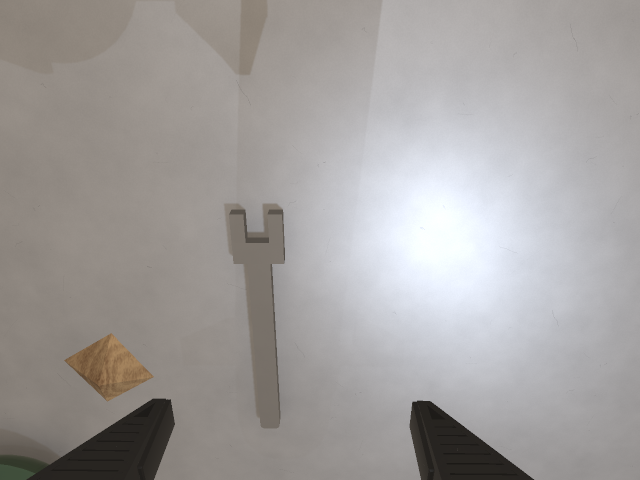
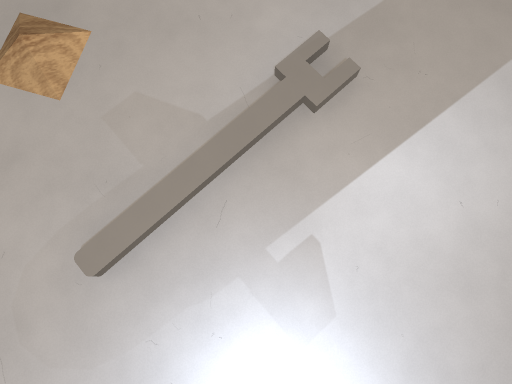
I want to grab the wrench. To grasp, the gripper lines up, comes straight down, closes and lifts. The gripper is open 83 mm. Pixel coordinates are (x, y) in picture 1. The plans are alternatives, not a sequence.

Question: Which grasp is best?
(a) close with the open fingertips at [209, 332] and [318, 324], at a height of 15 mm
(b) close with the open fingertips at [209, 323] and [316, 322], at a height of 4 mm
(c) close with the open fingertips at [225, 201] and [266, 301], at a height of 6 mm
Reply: (b)

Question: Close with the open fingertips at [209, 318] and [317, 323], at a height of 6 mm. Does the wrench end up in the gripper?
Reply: Yes.

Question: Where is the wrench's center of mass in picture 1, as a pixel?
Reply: [263, 320]
